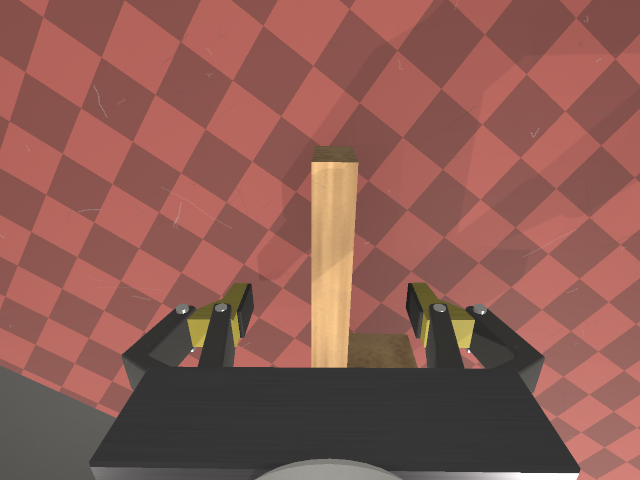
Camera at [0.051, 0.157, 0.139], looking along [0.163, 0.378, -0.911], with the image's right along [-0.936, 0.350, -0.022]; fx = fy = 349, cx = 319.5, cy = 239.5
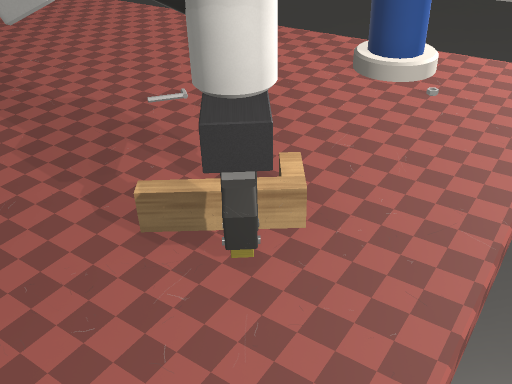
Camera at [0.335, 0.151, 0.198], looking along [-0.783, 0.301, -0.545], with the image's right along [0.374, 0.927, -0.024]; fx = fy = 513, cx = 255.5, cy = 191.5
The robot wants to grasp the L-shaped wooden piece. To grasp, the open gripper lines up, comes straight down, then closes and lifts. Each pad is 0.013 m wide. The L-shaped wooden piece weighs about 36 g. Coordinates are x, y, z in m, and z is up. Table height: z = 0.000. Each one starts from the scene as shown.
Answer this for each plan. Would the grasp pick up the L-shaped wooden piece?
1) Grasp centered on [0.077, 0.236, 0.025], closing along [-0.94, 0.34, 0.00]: Yes.
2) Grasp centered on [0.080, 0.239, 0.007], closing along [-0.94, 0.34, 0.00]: Yes.
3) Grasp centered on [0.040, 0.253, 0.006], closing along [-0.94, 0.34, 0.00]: No.
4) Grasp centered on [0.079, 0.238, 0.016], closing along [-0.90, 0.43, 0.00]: Yes.
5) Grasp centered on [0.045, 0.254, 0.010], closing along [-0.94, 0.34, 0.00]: No.
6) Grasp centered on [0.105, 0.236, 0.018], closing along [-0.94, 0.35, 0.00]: Yes.
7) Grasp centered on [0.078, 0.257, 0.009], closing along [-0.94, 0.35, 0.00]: Yes.
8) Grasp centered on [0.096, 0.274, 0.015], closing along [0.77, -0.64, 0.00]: No.
